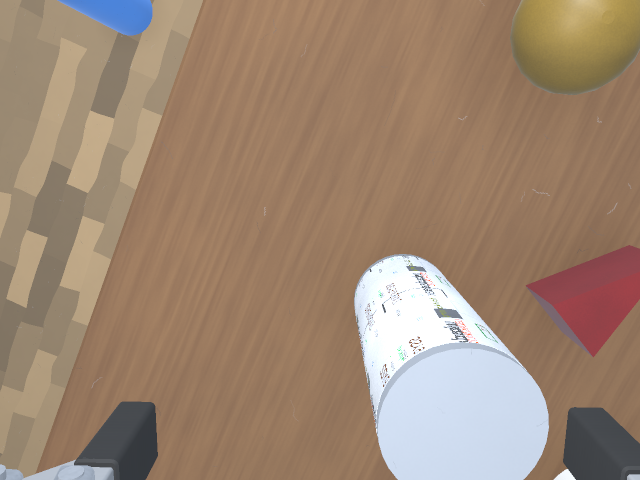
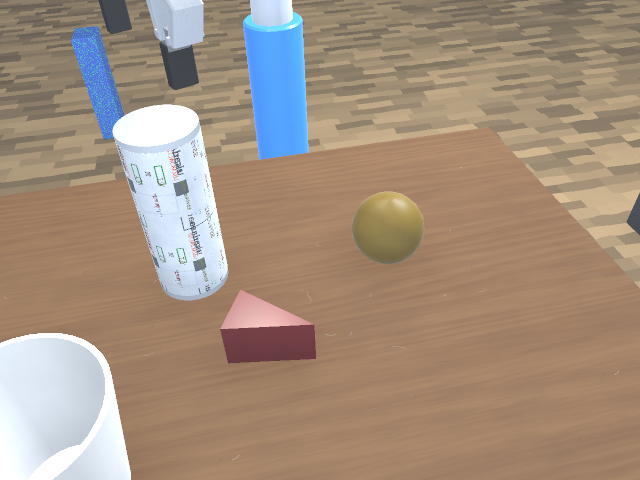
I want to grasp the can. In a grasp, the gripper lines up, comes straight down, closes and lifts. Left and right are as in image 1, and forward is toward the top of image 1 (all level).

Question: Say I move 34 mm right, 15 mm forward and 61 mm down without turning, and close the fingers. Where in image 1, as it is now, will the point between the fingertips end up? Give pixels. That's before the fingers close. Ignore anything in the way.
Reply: [446, 301]

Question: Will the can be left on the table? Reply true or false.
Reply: true

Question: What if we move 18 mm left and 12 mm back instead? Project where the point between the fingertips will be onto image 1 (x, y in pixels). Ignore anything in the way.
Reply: [288, 477]

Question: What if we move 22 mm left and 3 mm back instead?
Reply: [274, 444]

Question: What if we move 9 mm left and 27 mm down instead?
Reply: [325, 383]

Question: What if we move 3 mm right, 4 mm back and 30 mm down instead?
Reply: [363, 391]
